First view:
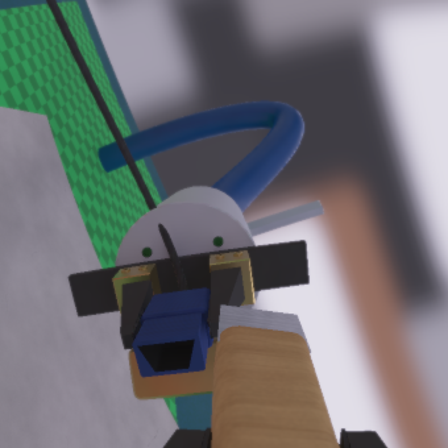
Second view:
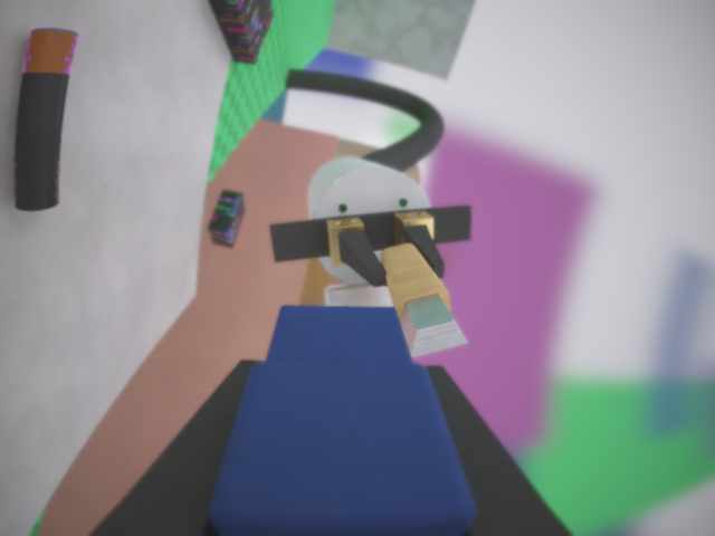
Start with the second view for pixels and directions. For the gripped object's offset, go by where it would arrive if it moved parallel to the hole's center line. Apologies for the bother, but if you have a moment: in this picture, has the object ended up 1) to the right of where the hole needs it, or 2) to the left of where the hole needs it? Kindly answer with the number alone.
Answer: 1
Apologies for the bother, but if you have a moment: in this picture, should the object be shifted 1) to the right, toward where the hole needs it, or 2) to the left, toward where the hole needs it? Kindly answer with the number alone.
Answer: 2
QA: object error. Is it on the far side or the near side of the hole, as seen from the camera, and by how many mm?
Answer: Far side, 24.6 mm
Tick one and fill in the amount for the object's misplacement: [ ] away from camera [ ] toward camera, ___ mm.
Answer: Away from camera, 24.6 mm
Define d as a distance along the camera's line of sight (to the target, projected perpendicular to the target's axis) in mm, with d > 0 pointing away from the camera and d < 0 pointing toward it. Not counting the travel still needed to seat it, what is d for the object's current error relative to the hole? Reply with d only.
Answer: 24.6
